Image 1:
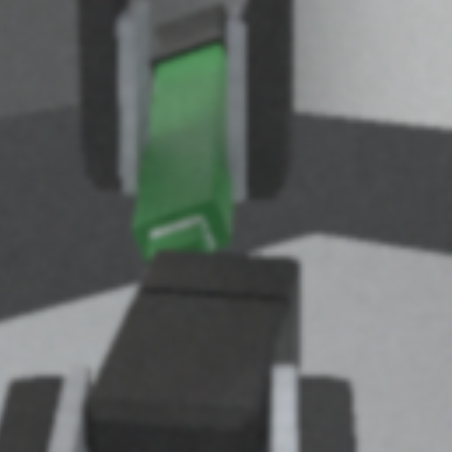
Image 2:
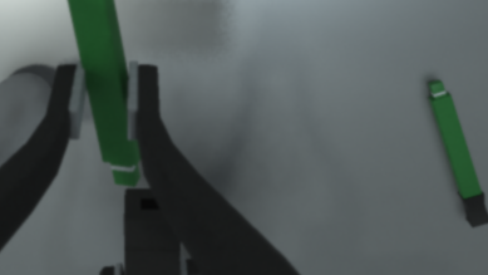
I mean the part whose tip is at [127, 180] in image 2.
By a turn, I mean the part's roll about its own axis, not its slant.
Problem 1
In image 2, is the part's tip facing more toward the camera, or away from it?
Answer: away

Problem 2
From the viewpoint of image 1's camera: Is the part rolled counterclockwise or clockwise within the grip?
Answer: counterclockwise

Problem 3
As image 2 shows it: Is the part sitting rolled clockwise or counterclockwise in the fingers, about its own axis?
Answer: clockwise
